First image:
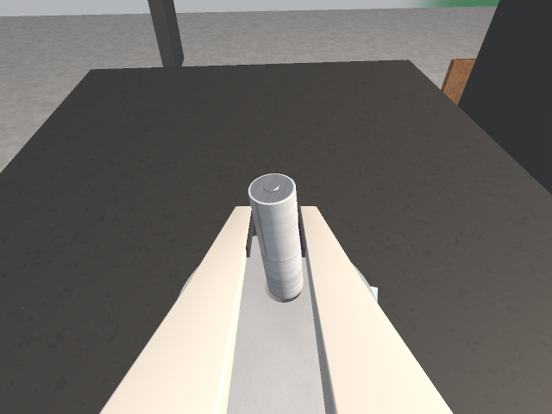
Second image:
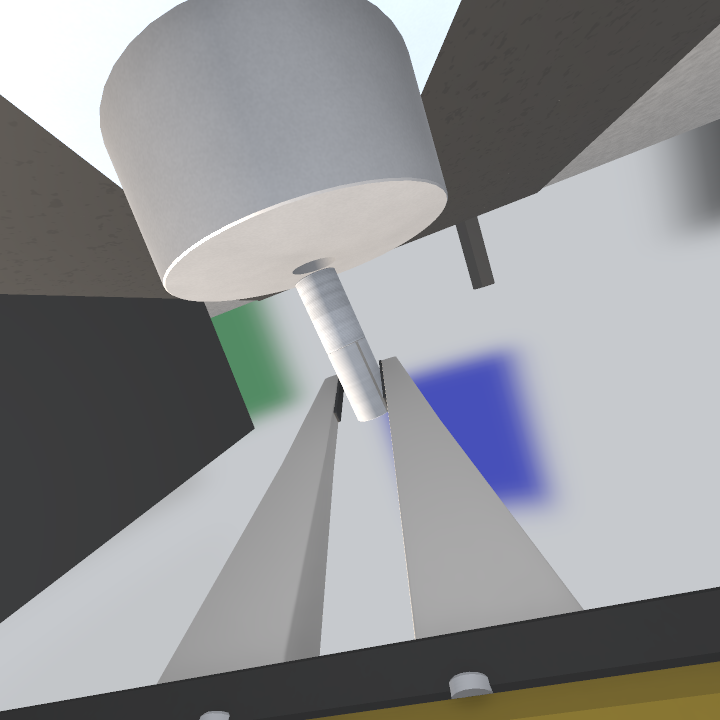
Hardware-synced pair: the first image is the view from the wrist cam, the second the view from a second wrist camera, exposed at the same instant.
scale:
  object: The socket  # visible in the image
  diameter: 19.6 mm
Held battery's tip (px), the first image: [285, 283]

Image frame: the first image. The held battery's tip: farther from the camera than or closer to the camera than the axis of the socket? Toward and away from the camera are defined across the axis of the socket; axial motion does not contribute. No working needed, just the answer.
Closer

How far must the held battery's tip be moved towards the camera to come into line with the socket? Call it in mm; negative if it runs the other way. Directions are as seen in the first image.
-2
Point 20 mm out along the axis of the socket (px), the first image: [284, 262]
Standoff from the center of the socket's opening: 5 mm
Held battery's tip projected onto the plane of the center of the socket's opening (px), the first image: [285, 288]
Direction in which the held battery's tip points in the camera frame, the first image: [0.10, 0.72, 0.69]

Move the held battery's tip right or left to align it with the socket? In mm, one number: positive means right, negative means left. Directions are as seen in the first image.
-1
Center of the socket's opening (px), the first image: [283, 286]
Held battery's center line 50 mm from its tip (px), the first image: [275, 215]
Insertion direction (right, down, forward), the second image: [-0.32, -0.94, -0.14]
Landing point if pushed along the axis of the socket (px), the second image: [311, 266]

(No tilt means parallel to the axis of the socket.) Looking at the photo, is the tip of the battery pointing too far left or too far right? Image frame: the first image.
It's pointing too far right.

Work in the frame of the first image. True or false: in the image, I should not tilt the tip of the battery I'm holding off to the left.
False

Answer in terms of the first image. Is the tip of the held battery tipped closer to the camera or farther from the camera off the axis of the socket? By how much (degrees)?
Farther, 0.6°

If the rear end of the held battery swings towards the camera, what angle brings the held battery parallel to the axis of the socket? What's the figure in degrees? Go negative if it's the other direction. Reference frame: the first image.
-0.6
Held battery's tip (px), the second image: [314, 276]
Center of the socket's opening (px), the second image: [314, 266]
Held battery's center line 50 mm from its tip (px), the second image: [363, 382]

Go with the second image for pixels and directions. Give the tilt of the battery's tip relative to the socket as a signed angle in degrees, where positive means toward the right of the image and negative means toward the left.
-5.7°

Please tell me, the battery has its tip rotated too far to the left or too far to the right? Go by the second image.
Too far to the left.
